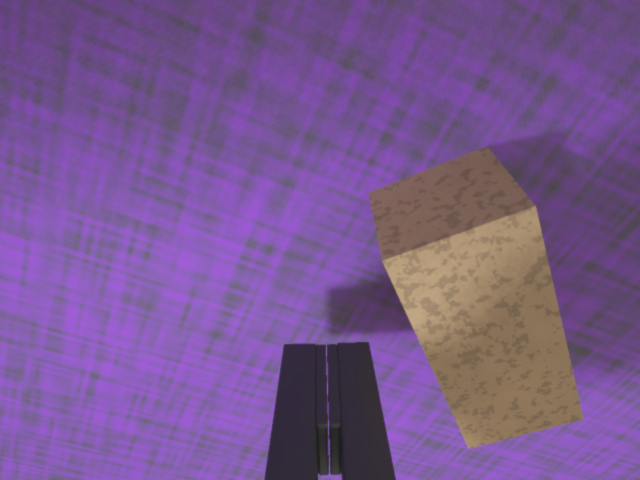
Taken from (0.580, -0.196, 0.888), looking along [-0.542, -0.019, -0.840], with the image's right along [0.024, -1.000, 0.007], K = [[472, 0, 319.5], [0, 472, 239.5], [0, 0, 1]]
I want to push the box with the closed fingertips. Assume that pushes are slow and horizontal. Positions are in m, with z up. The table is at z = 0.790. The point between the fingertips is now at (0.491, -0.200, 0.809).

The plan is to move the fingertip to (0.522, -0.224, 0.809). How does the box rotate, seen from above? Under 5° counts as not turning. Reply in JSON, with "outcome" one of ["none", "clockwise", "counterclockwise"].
{"outcome": "clockwise"}
